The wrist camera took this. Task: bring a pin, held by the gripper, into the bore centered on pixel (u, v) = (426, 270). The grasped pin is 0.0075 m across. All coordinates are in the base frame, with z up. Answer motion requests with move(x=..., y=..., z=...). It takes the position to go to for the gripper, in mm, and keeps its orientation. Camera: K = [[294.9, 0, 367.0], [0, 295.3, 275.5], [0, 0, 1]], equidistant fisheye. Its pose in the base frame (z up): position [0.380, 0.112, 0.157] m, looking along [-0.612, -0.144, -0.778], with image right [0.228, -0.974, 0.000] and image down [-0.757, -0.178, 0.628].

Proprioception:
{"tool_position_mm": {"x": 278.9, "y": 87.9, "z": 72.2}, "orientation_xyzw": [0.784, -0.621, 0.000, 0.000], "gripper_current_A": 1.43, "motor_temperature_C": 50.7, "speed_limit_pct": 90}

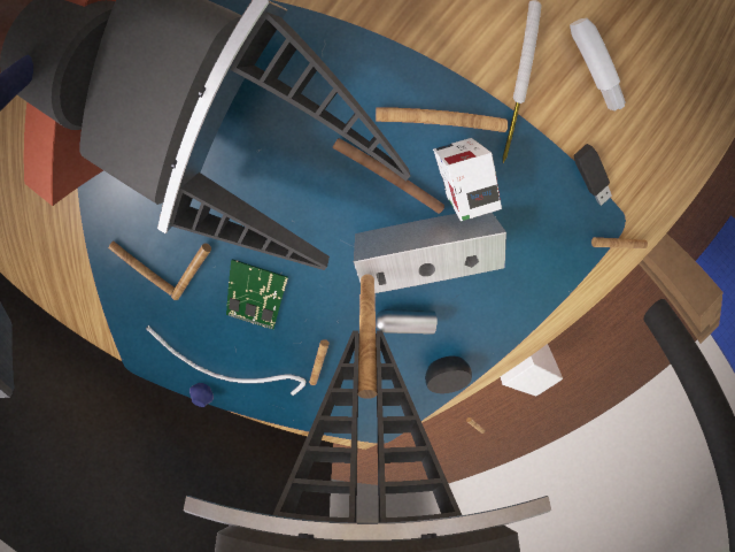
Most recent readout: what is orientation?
[0.784, -0.621, 0.000, 0.000]
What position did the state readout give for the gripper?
{"x": 278.9, "y": 87.9, "z": 72.2}
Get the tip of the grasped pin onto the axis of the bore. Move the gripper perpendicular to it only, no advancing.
move(x=290.6, y=56.9, z=72.2)
